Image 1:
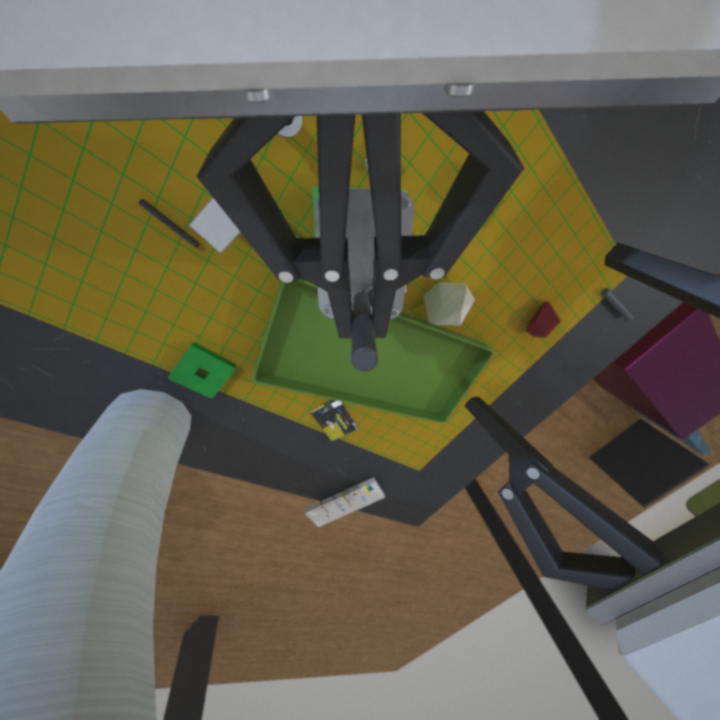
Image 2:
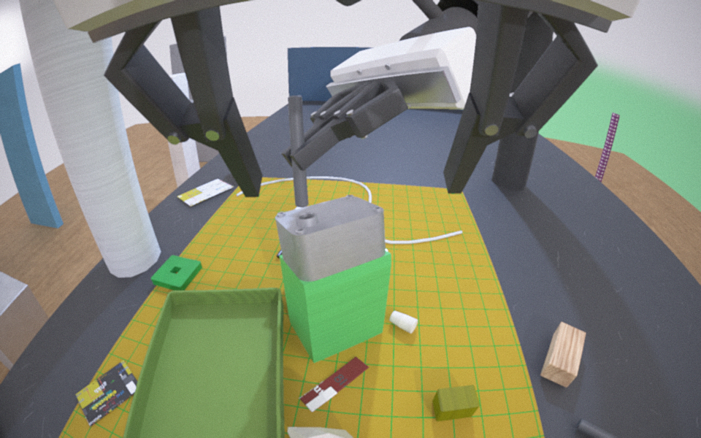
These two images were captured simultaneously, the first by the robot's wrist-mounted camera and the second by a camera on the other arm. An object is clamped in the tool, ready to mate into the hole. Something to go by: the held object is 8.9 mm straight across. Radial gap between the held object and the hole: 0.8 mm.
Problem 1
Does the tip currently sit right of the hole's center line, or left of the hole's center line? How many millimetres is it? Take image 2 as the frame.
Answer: 1.8 mm left
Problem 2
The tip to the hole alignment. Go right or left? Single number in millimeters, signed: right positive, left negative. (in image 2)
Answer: +1.8
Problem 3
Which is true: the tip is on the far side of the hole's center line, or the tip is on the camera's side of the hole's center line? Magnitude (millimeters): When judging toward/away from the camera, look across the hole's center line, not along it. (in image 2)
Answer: 7.3 mm to the far side
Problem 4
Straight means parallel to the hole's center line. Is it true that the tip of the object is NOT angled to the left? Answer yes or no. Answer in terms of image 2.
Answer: no
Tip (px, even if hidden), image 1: [361, 299]
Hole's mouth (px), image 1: [374, 298]
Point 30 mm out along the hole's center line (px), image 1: [376, 319]
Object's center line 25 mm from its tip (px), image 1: [361, 314]
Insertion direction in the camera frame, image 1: [0.00, -0.51, 0.86]
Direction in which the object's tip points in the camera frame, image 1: [-0.01, -0.46, 0.89]
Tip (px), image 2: [302, 205]
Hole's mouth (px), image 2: [306, 215]
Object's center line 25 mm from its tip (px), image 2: [299, 169]
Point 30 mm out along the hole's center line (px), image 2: [300, 170]
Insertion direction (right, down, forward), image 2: [0.09, 0.93, 0.36]
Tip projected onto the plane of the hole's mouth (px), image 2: [303, 212]
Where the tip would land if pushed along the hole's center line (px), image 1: [361, 296]
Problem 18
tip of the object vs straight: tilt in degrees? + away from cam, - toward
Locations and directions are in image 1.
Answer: +3°
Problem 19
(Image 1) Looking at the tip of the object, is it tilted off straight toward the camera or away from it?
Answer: Away
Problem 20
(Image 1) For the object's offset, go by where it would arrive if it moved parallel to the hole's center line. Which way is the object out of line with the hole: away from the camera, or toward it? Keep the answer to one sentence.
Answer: It is out of line toward the camera.
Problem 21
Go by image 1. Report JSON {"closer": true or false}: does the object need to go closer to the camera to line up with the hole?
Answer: {"closer": false}
